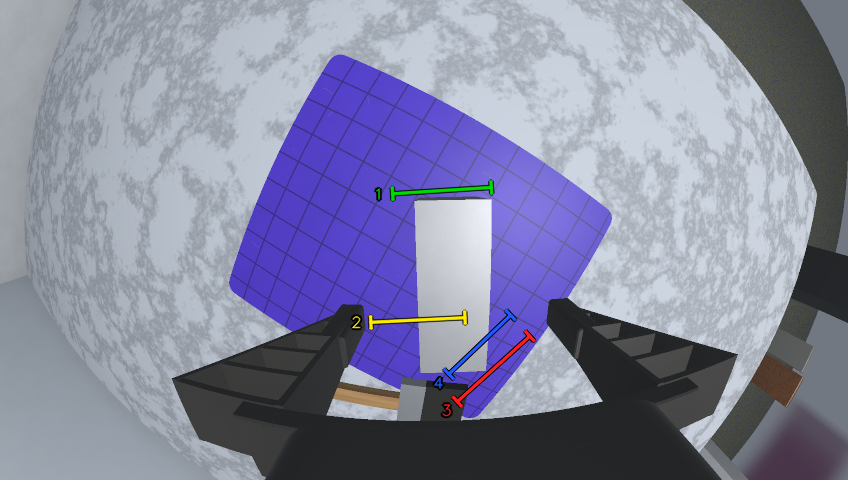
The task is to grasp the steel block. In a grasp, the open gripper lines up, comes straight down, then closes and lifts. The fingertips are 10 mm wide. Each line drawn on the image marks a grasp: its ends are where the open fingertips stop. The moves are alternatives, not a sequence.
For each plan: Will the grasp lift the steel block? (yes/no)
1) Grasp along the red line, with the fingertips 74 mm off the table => no
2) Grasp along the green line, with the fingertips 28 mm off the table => no
